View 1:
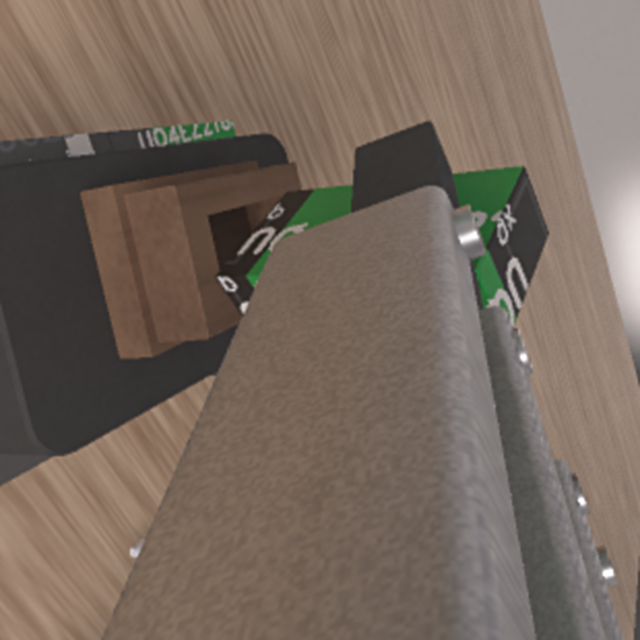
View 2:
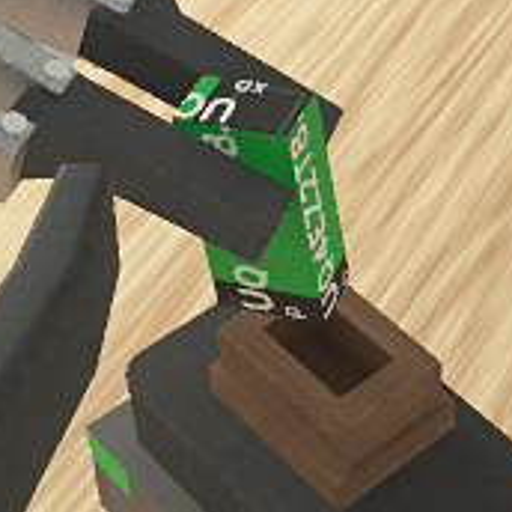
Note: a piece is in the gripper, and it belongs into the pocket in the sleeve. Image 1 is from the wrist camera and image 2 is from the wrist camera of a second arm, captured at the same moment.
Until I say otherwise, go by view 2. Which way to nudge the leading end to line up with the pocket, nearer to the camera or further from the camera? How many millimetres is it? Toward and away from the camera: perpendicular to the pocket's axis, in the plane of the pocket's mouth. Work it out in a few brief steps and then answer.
View 2: leading end at (284, 292), pocket at (327, 343)
View 1: leading end at (269, 260), pocket at (257, 240)
Let g be the gap along the axis, d the offset away from view 2's camera, and s the offset to the right in view 2
s ≈ -7.7 mm
In view 2 it looks 10.7 mm out along the axis: 0.66 g + 0.75 d + 0.01 s = 10.7
In view 1 it looks 1.6 mm out along the axis: 0.78 g - 0.55 d + 0.31 s = 1.6
Solving: g = 9.4 mm, d = 6.1 mm
Answer: 6.1 mm nearer
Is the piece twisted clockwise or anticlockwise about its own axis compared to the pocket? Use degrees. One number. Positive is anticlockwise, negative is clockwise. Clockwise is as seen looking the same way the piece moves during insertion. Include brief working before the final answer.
Across its leading end, its midline runs from (233, 282) to (338, 302)
Matched to the pocket, that would run from (250, 265) to (321, 320)
So it's rolled about 28° anticlockwise
Answer: 28
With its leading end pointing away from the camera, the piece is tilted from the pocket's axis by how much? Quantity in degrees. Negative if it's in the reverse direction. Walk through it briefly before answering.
If it were straight, the piece would be seen about 43° from end-on
It's seen about 47° from end-on
Its rear end leans 47 - 43 = 4° further from the camera, so its leading end points nearer to the camera
Answer: -4
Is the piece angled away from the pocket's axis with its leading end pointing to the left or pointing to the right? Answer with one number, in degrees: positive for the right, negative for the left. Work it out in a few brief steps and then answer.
Leading end at (284, 292)
30 mm back along its center line: (259, 177)
If it were straight, that would be at (275, 182)
The difference has a component of 15.4 px to the left
At about 5.38 px/mm, that's 15.4 / 5.38 = 2.9 mm
Its rear end leans asin(2.9 / 30) = 6° that way, so its leading end points to the right
Answer: 6
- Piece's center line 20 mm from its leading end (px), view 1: (360, 256)
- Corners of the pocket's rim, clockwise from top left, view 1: (207, 215), (285, 194), (299, 261), (224, 293)
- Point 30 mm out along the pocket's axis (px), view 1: (392, 221)
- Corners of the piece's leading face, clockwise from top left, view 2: (246, 260), (350, 279), (325, 326), (219, 305)
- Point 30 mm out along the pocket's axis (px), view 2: (321, 237)
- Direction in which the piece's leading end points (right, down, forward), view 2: [0.12, 0.79, 0.61]
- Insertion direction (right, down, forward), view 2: [0.02, 0.76, 0.65]
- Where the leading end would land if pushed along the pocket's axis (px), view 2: (287, 324)
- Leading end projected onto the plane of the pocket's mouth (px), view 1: (228, 265)
